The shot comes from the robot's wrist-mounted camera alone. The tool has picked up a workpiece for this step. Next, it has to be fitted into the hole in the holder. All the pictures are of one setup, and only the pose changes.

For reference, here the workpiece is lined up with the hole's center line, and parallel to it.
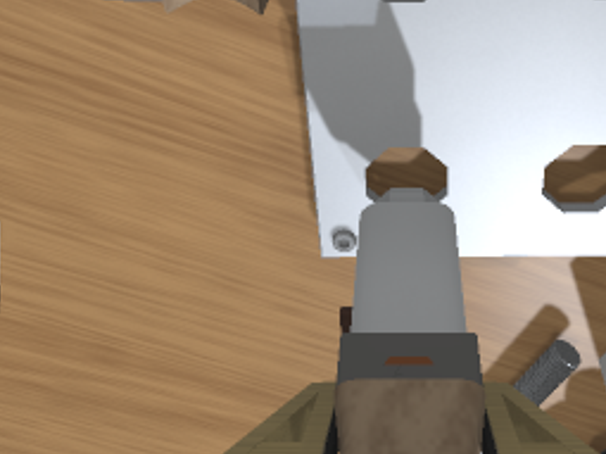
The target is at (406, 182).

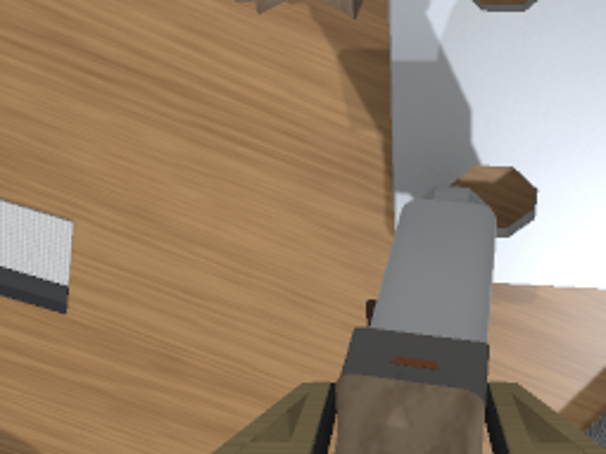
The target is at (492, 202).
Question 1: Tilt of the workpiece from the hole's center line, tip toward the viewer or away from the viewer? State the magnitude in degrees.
Toward, 3°

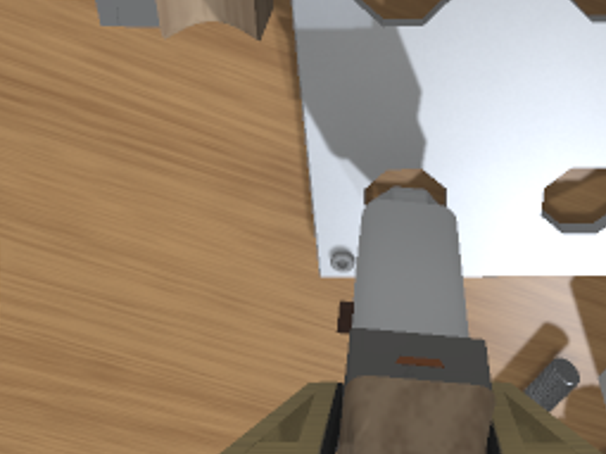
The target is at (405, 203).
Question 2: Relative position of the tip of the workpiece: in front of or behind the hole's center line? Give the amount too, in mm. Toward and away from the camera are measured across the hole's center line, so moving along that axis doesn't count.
In front, 3.3 mm
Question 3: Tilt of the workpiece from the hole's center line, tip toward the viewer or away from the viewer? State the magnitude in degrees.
0°

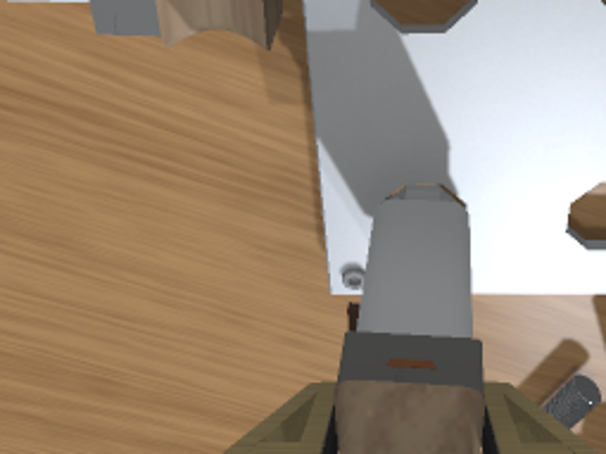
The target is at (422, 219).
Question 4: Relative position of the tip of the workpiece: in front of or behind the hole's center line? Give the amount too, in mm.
In front, 1.6 mm

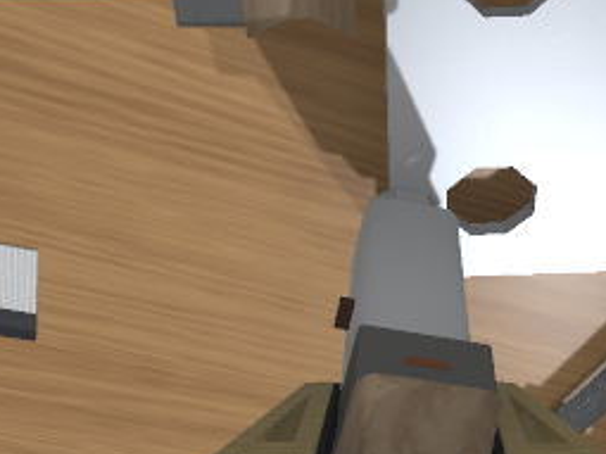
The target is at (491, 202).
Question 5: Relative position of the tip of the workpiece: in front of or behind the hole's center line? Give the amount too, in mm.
Behind, 0.1 mm
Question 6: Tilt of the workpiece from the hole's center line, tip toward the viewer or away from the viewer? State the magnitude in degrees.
Away, 4°

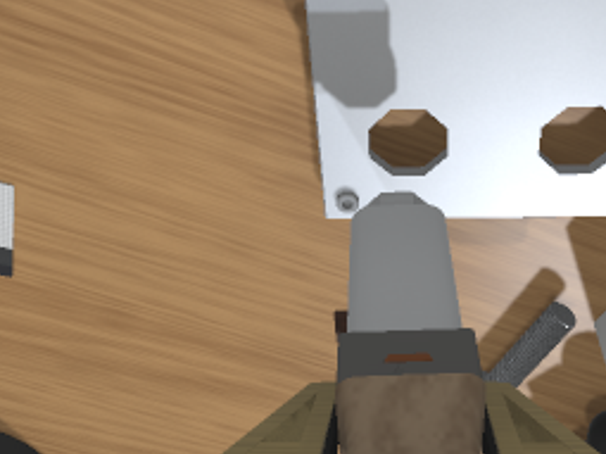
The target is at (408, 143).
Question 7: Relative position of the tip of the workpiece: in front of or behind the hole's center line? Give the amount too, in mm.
Behind, 4.6 mm
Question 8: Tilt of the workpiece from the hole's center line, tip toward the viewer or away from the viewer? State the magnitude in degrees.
Away, 2°

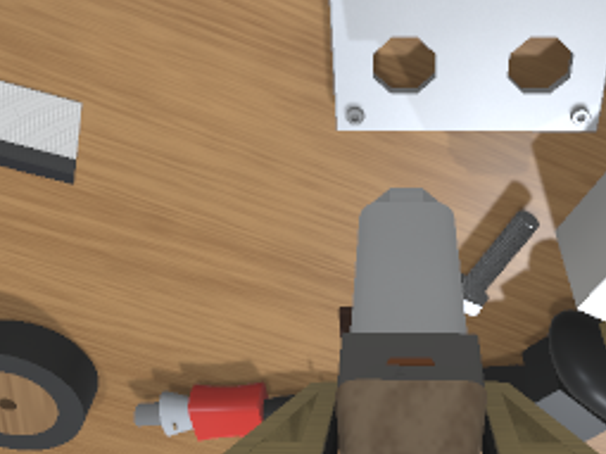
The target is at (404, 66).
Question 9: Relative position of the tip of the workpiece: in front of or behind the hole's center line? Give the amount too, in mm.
0.0 mm
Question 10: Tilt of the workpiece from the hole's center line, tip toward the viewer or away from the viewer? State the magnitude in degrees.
0°

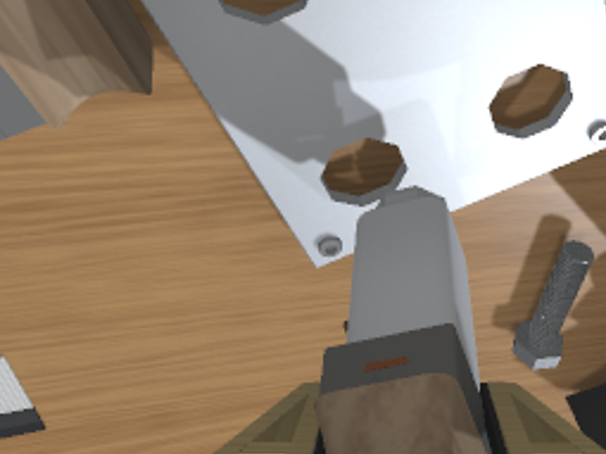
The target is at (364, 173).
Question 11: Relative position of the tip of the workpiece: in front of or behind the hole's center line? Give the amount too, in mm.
Behind, 3.3 mm
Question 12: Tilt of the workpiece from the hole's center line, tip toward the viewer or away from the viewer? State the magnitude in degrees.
Away, 9°
